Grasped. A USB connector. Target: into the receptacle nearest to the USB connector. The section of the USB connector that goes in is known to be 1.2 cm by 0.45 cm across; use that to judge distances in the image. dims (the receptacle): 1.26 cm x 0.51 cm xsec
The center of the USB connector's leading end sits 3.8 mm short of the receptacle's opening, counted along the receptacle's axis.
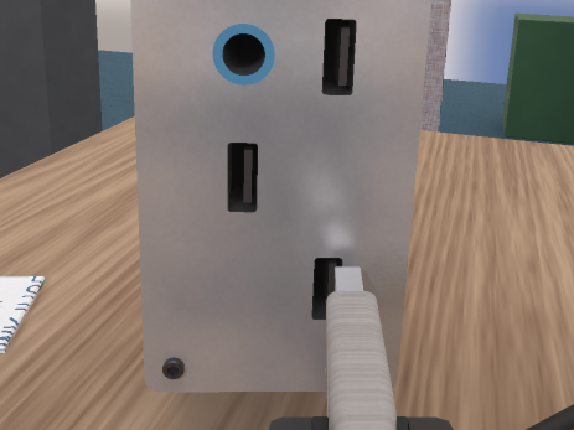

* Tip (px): (347, 297)
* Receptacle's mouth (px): (327, 289)
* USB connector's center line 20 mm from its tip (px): (353, 367)
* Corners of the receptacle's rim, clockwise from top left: (314, 257), (342, 258), (339, 319), (311, 319)
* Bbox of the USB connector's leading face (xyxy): [334, 266, 360, 326]
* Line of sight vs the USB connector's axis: 30°
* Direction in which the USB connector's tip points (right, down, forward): [0.00, -0.28, 0.96]
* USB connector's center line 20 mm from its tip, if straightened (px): (361, 367)
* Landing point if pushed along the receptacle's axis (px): (344, 286)
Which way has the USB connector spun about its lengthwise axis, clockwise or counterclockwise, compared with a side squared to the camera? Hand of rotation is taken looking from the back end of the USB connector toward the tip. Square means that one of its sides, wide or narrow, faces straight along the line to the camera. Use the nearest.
Clockwise
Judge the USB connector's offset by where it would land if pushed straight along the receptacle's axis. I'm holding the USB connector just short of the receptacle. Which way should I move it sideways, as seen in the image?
Left.
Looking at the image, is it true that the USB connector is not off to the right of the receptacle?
No
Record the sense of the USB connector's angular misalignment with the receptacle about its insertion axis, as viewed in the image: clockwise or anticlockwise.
anticlockwise
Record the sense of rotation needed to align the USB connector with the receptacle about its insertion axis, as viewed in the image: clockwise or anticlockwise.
clockwise
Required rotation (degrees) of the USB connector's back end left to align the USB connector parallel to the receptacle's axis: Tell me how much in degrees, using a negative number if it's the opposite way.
-3
